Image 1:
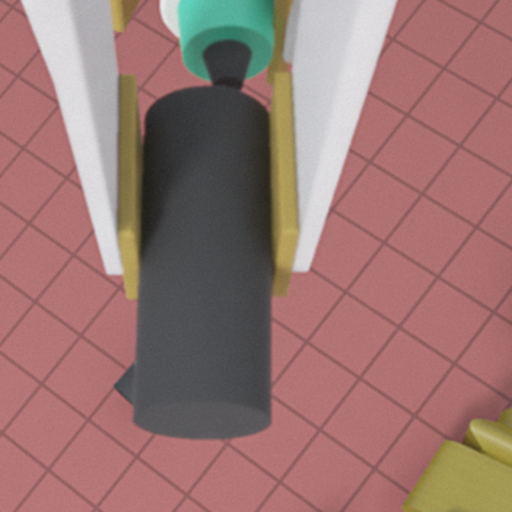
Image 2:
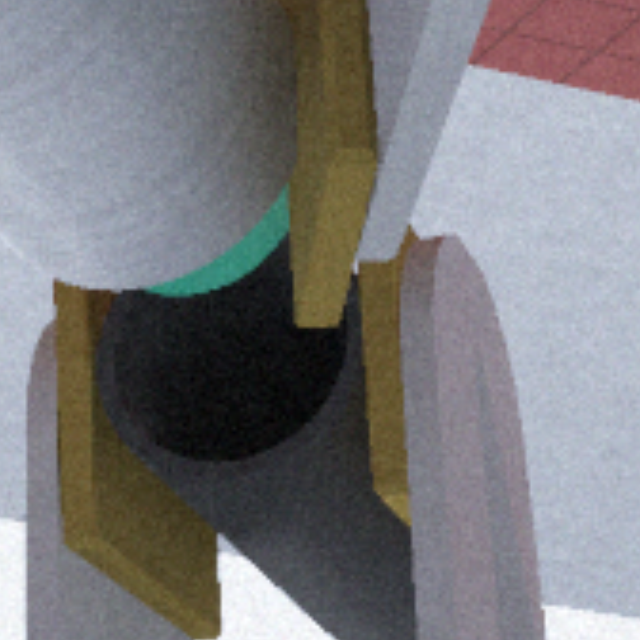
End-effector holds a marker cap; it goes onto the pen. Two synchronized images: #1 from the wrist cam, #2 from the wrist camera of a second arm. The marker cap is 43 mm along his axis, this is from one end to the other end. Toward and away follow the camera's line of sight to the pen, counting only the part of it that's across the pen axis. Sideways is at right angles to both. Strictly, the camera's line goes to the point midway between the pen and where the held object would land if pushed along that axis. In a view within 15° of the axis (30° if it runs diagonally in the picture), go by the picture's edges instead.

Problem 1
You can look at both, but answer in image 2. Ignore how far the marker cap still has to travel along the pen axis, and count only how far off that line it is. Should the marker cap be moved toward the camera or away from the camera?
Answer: away from the camera

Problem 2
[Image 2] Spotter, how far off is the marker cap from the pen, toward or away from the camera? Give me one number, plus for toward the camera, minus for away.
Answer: +1 mm

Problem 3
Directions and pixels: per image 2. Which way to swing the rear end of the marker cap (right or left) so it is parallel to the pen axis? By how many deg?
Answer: right, 1°

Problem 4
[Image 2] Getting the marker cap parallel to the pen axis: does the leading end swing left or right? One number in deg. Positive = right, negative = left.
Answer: -1

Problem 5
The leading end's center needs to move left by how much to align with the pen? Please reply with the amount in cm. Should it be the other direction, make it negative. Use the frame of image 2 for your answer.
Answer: -0.5

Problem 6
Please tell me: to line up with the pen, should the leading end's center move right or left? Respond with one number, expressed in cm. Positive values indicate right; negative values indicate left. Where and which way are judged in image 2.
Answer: +0.5

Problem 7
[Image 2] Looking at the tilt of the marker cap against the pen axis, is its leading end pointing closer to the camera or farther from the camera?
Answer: closer
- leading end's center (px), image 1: (207,122)
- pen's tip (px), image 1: (228,86)
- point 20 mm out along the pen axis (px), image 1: (231,210)
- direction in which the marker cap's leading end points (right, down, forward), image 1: [0.02, -0.96, 0.27]
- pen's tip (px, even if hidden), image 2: (226,222)
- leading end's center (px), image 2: (229,345)
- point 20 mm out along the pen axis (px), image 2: (330,345)
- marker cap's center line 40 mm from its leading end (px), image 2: (392,534)
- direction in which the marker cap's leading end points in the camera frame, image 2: [-0.35, -0.24, -0.90]
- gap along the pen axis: 0.8 cm
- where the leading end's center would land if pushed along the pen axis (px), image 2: (179,293)
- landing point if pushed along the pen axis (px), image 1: (206,69)

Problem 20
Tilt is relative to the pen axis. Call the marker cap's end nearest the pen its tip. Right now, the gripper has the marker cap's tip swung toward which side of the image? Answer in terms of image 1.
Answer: Right

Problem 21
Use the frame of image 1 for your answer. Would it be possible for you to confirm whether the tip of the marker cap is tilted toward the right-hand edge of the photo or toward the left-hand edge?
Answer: It is tilted toward the right-hand edge.
